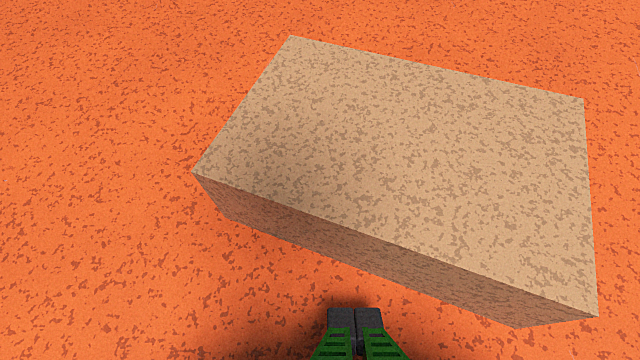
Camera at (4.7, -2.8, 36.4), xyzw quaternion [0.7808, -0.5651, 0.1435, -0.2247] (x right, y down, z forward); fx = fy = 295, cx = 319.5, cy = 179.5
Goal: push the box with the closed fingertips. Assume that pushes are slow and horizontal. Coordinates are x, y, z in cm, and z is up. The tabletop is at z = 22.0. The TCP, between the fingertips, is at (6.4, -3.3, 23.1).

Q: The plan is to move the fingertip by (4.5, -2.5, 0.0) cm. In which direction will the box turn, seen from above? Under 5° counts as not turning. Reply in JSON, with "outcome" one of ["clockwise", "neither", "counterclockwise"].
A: {"outcome": "counterclockwise"}

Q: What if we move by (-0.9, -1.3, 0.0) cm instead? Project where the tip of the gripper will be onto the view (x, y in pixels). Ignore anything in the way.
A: (378, 351)

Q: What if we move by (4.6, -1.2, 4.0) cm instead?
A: (426, 181)

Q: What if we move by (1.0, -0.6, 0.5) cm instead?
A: (375, 293)
